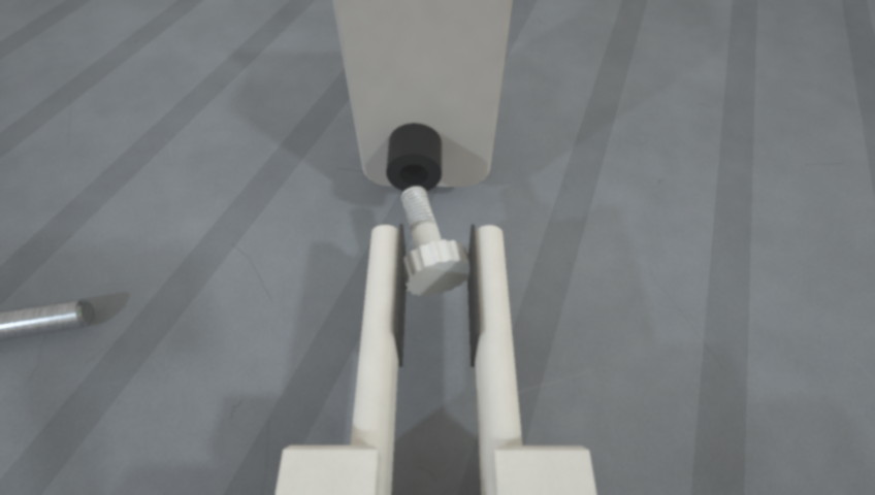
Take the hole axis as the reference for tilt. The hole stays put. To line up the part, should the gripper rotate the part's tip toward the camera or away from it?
Rotate the tip 2° away from the camera.
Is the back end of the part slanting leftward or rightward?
It slants rightward.
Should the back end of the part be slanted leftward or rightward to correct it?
It should be slanted leftward.
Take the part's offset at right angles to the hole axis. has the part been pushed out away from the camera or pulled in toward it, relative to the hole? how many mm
pushed out away from the camera, 2.8 mm
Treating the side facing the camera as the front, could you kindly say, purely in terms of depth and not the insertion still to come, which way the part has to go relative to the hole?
Toward the front
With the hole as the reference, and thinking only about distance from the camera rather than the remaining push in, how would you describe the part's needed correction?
Closer to the camera
